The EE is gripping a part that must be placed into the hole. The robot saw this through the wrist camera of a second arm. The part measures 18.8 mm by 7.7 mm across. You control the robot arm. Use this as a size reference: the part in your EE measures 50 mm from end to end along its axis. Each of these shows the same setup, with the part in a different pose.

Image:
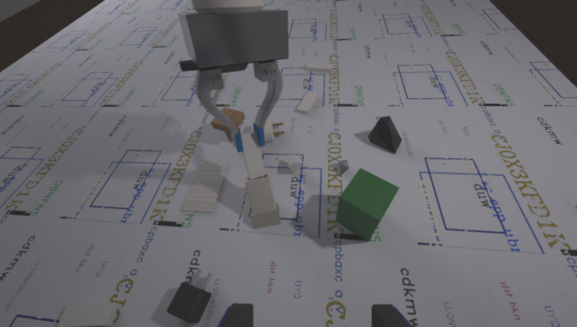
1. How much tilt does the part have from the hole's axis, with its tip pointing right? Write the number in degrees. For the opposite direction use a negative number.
1.1
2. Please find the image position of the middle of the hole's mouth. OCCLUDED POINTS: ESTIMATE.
(257, 176)

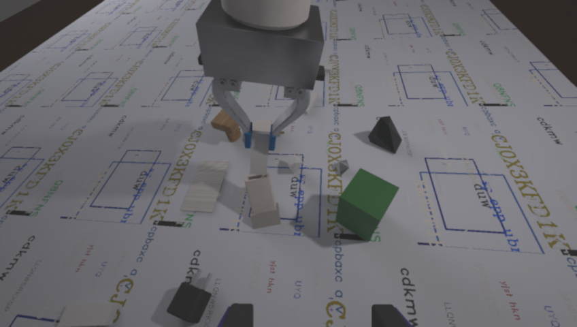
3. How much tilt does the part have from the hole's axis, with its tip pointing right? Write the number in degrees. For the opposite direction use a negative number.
-13.8
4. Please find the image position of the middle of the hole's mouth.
(257, 176)

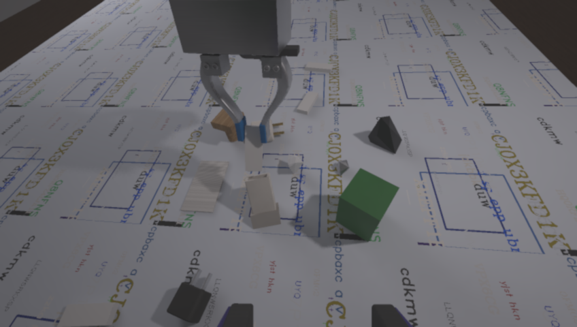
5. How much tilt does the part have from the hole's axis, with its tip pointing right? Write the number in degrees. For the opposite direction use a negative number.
-12.2
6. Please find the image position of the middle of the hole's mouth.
(257, 176)

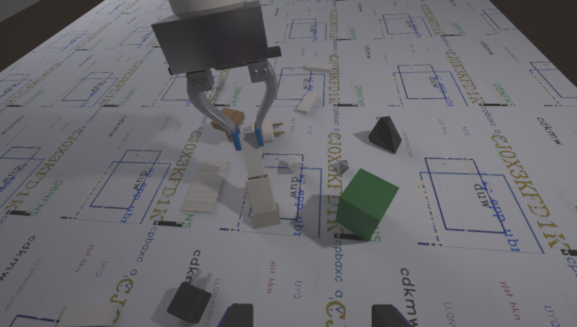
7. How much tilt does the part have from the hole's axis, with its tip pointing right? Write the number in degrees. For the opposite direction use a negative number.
0.0
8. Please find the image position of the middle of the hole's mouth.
(257, 176)

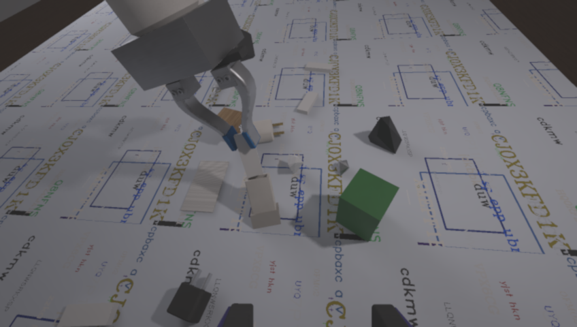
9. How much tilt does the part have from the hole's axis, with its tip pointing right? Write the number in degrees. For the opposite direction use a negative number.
4.5
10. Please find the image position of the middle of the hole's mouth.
(257, 176)

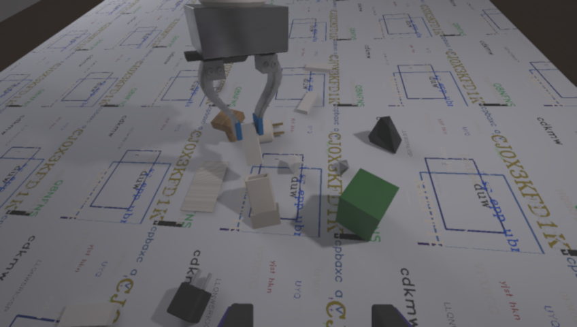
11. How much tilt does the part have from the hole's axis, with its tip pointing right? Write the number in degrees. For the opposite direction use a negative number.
0.0
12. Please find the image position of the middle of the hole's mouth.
(257, 176)

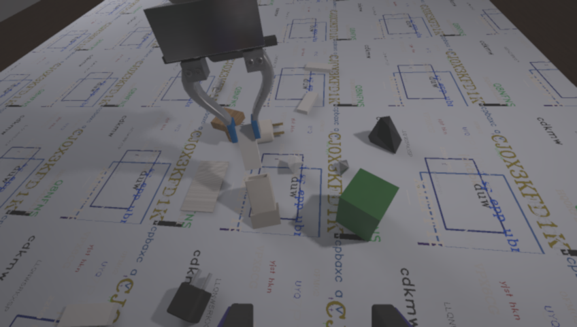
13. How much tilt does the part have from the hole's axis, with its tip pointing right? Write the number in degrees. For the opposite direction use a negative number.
0.0
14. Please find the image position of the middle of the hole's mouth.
(257, 176)

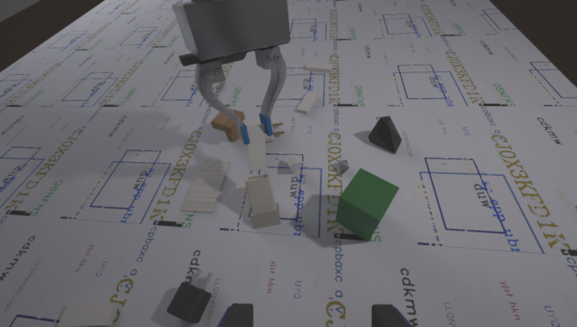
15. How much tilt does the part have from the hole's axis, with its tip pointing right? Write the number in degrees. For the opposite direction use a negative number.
-8.4
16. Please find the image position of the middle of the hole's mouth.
(257, 176)
